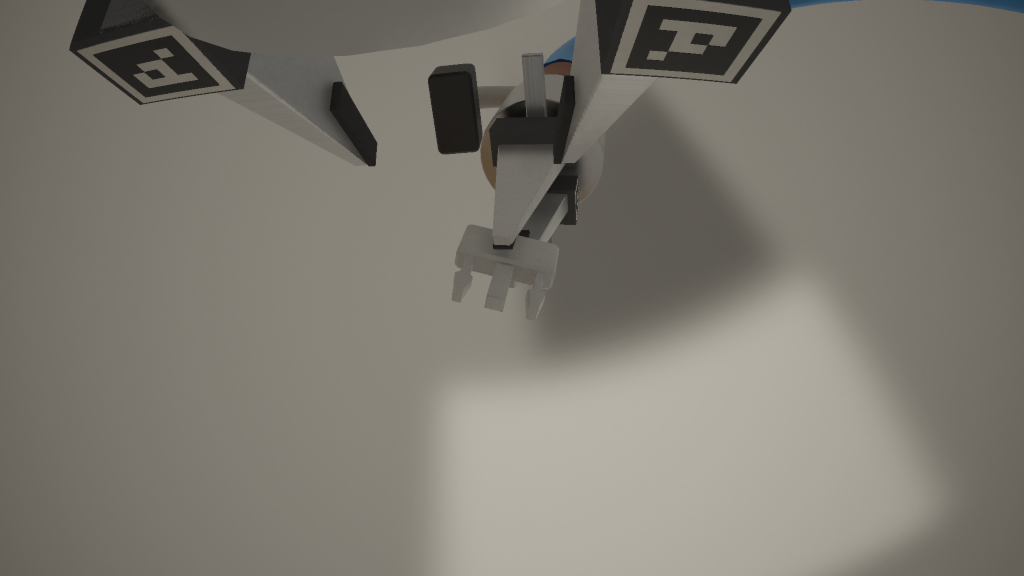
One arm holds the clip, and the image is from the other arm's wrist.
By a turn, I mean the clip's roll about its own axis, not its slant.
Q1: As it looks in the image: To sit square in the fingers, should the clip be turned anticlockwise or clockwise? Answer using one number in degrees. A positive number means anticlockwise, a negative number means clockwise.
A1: 16

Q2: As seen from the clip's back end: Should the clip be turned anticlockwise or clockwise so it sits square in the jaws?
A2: clockwise

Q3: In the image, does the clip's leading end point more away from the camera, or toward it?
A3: toward

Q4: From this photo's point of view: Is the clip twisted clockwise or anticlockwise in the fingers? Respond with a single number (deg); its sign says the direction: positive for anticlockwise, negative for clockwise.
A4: -16

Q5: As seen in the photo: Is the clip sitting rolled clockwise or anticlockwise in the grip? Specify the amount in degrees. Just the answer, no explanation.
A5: 16° clockwise
